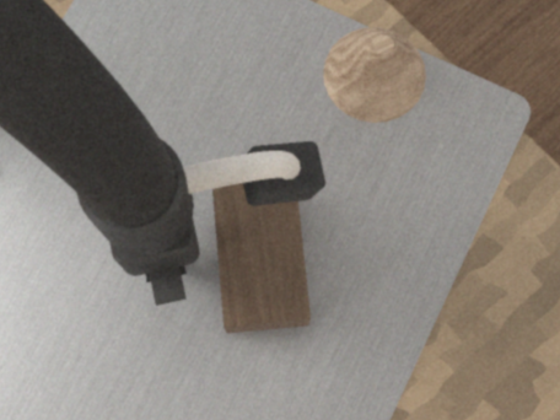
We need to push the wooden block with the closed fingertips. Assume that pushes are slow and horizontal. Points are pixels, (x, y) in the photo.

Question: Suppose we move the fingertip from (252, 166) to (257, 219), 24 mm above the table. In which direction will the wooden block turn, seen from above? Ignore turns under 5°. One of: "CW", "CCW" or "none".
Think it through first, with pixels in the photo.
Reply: In the photo, it goes mostly down.
The center of mass is at (260, 256).
The push's line passes through the center of mass.
Pushing down, through the center of mass, slides it with almost no turn.
Answer: none
